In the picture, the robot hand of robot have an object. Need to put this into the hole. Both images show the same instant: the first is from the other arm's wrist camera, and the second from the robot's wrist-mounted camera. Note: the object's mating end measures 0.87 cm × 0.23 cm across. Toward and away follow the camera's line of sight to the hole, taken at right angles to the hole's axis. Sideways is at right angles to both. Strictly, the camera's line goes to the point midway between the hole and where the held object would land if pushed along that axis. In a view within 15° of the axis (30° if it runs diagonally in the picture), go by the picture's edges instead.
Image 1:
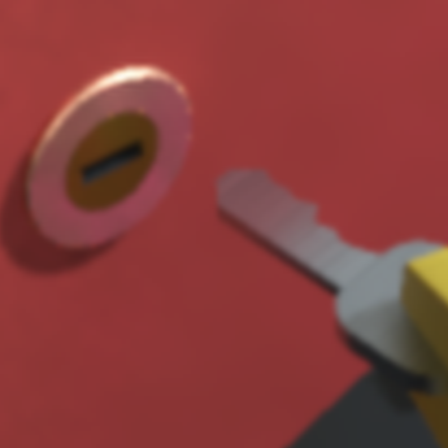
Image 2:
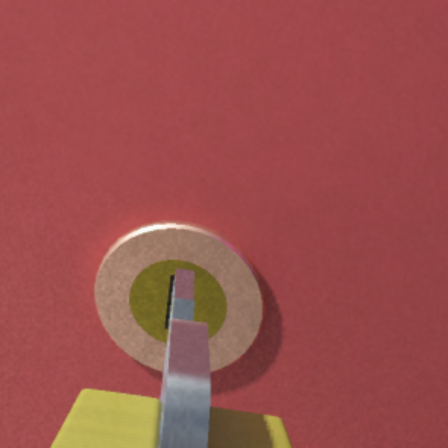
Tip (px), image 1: (222, 181)
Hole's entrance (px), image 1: (112, 161)
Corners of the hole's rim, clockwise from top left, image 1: (80, 167), (141, 137), (142, 155), (82, 186)
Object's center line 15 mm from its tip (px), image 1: (314, 242)
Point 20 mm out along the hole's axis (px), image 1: (208, 244)
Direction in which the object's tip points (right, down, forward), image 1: [-0.71, -0.49, 0.51]
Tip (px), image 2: (181, 292)
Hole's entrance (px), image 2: (177, 303)
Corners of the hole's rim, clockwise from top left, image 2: (170, 274), (191, 277), (184, 332), (164, 328)
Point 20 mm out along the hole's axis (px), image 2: (156, 397)
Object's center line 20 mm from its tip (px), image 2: (178, 372)
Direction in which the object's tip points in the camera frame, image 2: [0.08, -0.12, 0.99]
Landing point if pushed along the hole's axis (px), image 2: (190, 250)
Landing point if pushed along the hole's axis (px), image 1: (170, 138)
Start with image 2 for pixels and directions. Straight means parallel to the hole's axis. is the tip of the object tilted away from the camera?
yes
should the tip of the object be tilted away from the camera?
no
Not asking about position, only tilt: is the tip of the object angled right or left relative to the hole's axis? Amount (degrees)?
4.2° left
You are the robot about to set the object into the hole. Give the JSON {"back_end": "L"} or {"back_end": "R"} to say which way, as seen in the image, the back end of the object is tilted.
{"back_end": "R"}
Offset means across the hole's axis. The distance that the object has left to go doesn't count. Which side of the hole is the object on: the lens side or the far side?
the lens side
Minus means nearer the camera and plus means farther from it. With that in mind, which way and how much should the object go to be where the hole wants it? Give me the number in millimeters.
+9 mm
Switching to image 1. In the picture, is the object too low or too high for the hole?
It's too high in the picture.
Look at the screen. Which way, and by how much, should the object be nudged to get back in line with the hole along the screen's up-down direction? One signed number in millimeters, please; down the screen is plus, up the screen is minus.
+7 mm
